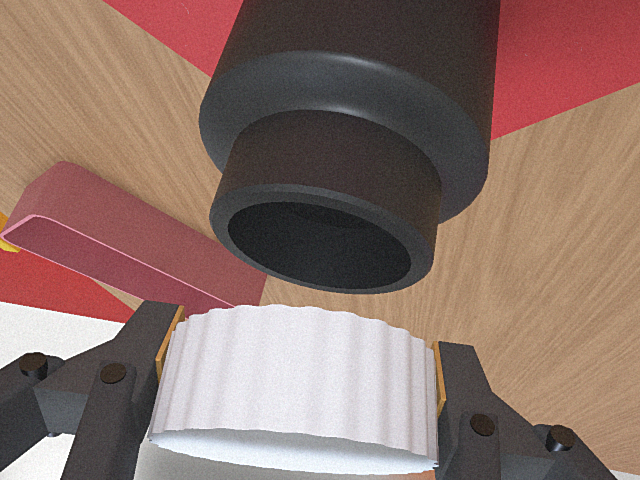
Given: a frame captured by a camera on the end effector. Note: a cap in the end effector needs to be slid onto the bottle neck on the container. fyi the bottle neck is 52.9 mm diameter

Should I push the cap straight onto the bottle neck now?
No. Swing the cap's tail end 7° to the left and 5° further from the camera, pivoting on its leading end. Move the cap 2.0 mm to the left and 4.3 mm nearer to the camera. Then slide it straight on.
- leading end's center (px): (303, 355)
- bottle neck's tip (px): (318, 251)
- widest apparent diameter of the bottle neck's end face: 220 px
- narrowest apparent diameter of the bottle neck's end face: 92 px
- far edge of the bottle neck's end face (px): (310, 288)
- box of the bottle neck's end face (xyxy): [212, 192, 427, 294]
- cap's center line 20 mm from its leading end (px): (293, 452)
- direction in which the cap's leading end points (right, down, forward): [0.08, -0.86, 0.50]
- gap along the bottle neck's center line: 23.4 mm
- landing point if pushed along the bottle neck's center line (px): (324, 260)
